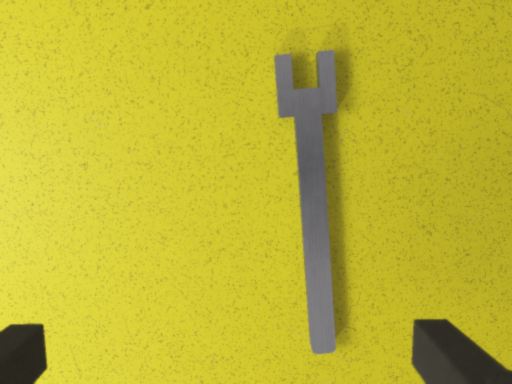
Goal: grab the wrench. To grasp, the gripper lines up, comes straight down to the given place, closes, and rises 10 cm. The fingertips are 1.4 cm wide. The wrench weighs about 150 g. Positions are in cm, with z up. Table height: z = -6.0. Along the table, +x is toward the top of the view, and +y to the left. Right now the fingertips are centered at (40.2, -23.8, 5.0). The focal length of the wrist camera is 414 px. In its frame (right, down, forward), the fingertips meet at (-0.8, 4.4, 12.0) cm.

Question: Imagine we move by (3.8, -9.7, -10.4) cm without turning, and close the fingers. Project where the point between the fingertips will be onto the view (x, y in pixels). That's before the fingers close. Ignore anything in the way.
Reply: (423, 175)

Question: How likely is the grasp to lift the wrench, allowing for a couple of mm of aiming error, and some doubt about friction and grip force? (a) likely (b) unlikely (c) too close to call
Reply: b

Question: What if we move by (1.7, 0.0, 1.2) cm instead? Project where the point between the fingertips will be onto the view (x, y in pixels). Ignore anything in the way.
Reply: (226, 305)

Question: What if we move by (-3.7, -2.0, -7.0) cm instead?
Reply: (280, 342)

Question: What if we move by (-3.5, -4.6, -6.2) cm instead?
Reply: (339, 346)

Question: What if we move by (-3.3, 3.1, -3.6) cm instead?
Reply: (155, 376)

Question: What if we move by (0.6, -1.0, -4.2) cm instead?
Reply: (261, 274)

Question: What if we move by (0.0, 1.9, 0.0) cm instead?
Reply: (164, 344)

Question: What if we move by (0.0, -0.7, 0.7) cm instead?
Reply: (255, 356)
